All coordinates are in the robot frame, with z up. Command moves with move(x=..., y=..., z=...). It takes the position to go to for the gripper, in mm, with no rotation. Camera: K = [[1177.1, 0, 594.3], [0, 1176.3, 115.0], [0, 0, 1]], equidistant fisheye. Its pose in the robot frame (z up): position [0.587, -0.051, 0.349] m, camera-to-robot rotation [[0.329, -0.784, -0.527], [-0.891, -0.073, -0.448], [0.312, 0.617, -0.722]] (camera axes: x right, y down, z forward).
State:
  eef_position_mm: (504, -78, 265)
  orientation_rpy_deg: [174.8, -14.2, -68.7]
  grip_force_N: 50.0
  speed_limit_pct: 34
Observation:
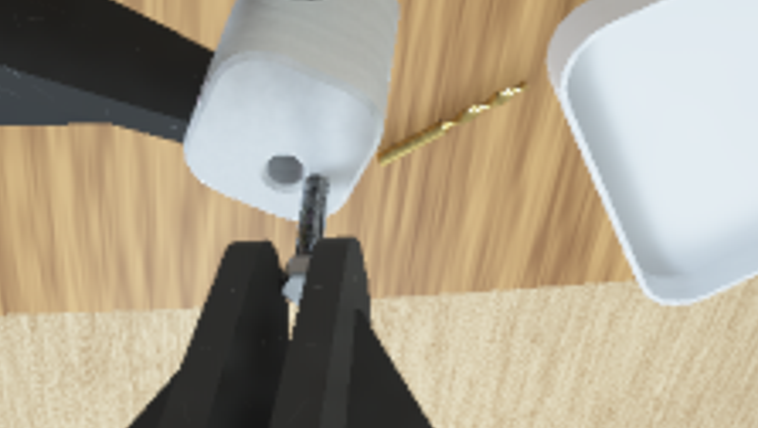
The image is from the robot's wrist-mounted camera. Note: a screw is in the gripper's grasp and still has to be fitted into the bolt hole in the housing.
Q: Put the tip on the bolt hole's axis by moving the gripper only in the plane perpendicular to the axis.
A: move(x=504, y=-74, z=264)
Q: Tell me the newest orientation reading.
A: [174.8, -14.2, -68.7]
